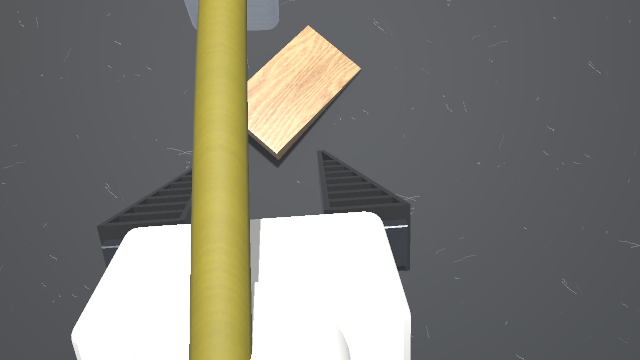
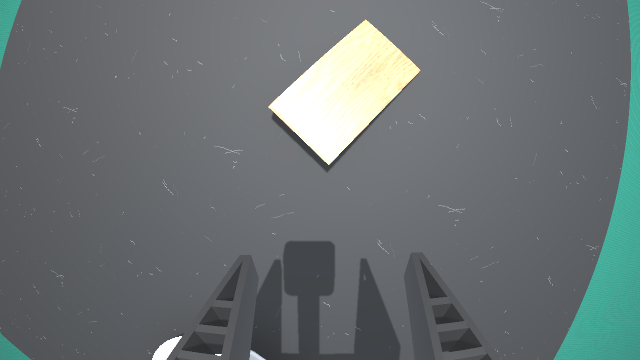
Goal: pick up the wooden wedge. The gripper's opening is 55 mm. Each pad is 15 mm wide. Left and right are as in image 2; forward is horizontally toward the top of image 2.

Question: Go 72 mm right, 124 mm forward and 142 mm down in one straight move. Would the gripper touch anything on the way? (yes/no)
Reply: yes
